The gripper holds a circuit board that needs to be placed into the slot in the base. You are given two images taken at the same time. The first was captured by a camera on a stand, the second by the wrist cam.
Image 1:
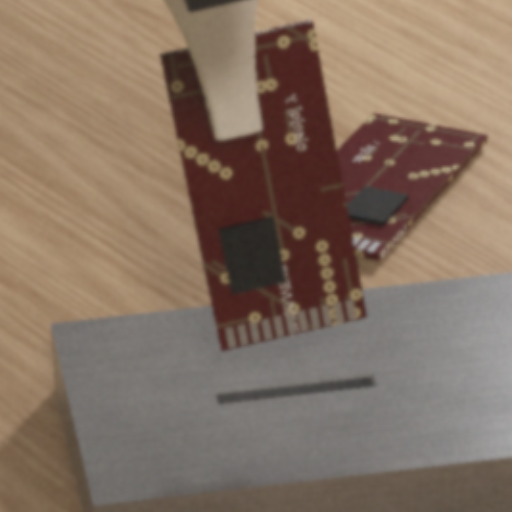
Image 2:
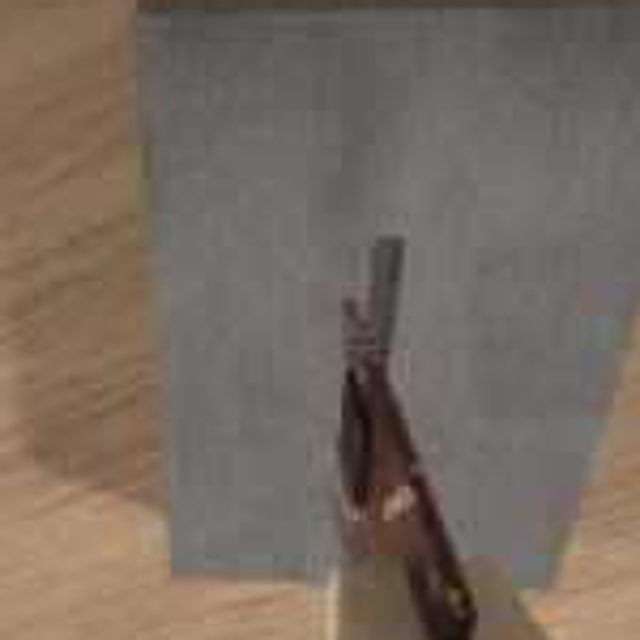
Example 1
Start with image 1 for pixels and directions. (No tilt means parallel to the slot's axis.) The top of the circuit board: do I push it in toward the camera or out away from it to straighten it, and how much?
In toward the camera, 5 degrees
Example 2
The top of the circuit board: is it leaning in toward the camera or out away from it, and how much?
Out away from the camera, 5 degrees
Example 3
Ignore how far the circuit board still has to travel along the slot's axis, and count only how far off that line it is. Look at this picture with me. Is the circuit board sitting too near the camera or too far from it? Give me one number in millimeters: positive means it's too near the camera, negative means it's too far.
+4.8 mm
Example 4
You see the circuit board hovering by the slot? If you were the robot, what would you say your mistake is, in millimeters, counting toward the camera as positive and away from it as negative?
+4.8 mm
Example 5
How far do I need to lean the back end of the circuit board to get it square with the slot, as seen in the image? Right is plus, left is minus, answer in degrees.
9°
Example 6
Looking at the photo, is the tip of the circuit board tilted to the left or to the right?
To the right.
